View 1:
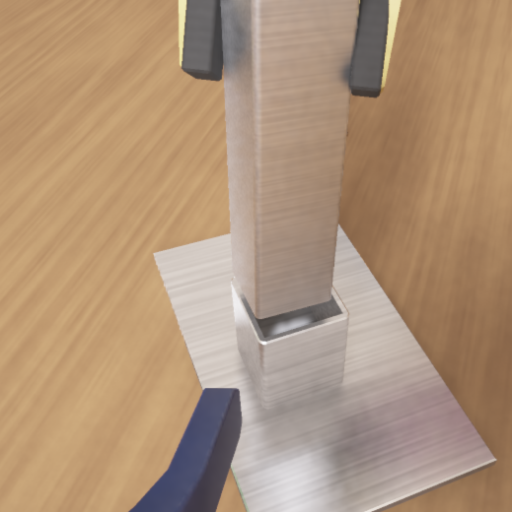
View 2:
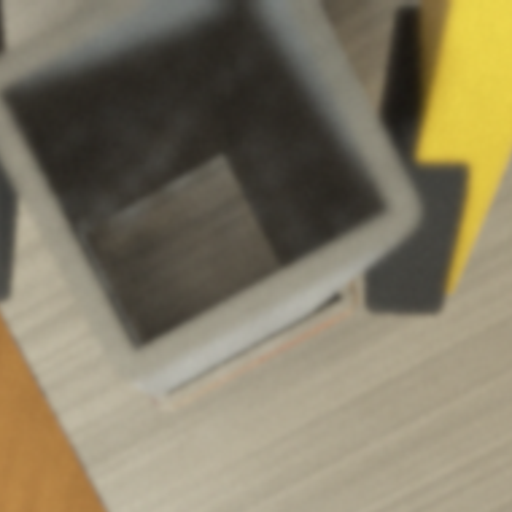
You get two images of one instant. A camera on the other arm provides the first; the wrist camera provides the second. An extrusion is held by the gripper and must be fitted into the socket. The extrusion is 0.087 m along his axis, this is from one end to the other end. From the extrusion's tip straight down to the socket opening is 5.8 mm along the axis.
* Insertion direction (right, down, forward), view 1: [-0.02, 0.69, 0.72]
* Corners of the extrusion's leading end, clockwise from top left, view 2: [58, 229], [229, 132], [319, 308], [149, 401]
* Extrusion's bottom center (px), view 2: [189, 268]
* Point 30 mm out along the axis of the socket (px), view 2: [204, 253]
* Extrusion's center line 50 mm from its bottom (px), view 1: [285, 102]
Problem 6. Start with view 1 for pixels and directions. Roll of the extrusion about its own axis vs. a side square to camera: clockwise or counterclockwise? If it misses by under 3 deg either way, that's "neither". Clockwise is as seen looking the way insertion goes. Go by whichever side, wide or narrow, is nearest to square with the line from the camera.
Counterclockwise
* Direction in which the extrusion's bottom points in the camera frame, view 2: [0.04, -0.17, 0.99]
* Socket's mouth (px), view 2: [208, 258]
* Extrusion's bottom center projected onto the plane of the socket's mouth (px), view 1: [281, 298]
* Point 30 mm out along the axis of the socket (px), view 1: [288, 207]
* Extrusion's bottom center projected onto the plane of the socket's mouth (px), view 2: [190, 269]
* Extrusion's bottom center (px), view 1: [280, 283]
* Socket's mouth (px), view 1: [289, 296]
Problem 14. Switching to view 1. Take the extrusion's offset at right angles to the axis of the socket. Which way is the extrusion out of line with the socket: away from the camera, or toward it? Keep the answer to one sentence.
It is out of line toward the camera.
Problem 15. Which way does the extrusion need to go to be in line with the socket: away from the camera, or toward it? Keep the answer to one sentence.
It needs to go away from the camera.
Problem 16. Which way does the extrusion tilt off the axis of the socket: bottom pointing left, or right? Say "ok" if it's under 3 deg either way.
ok
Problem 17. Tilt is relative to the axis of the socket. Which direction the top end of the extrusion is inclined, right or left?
It is inclined to the right.
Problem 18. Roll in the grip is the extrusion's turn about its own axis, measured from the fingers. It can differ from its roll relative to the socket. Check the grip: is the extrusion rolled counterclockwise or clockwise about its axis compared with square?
Counterclockwise
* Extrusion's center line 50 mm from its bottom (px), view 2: [191, 218]
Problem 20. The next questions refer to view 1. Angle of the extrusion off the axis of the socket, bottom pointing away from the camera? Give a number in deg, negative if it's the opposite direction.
-4
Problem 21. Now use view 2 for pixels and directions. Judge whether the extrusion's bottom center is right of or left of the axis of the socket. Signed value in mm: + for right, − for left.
-2
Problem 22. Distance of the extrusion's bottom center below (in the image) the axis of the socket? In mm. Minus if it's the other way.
1
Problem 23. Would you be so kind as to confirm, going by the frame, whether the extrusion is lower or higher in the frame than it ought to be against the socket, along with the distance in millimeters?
Lower, 1 mm
